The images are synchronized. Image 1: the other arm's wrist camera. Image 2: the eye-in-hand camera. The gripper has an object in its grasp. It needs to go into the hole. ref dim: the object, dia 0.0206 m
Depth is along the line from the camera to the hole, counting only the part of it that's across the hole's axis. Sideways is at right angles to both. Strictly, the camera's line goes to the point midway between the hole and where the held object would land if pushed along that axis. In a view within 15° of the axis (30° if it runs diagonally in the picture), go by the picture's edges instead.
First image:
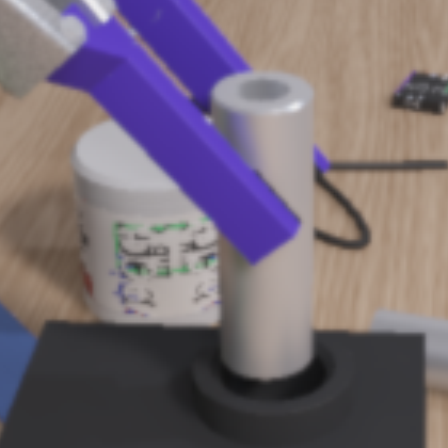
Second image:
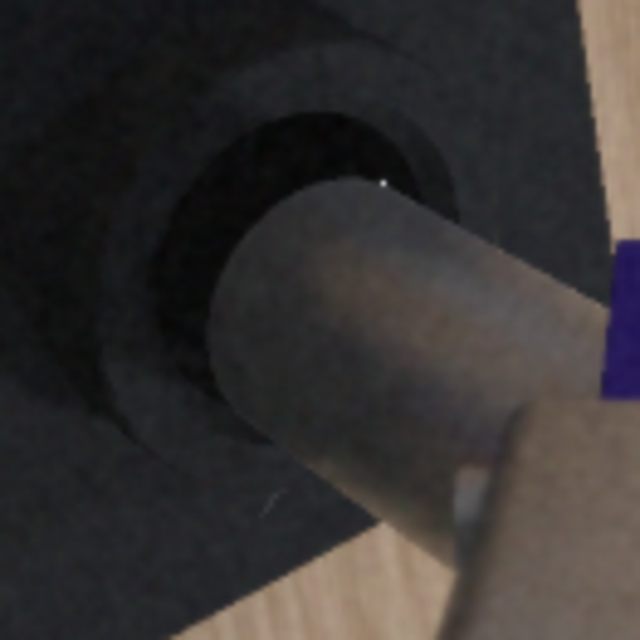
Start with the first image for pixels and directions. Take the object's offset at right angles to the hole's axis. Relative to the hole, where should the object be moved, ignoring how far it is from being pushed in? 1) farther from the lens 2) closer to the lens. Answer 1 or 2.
1

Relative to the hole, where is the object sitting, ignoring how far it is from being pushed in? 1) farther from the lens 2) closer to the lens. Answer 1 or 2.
2

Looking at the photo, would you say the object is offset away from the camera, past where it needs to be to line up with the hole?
No

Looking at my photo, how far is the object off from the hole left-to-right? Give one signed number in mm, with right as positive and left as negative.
-1 mm
